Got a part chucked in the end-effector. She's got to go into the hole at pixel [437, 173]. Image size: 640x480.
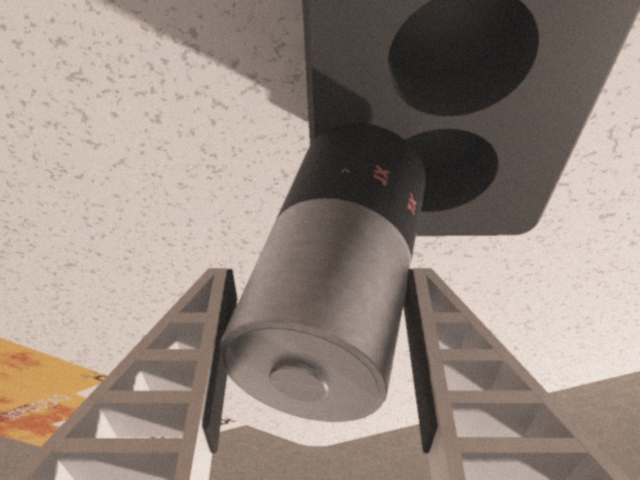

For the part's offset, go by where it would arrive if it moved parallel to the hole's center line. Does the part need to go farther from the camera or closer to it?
Farther from the camera, by 7 mm.
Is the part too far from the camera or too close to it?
Too close to the camera, by 7 mm.
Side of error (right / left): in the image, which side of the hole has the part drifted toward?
Left
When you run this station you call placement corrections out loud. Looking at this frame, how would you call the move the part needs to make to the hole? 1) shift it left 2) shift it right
2
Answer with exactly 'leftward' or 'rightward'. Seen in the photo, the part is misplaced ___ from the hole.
leftward
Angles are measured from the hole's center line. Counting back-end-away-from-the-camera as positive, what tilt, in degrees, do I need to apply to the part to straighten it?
11 degrees
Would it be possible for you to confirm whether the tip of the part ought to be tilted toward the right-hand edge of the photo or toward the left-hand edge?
It ought to be tilted toward the left-hand edge.
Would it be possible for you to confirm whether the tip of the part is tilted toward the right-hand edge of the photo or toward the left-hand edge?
It is tilted toward the right-hand edge.
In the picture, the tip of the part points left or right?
right
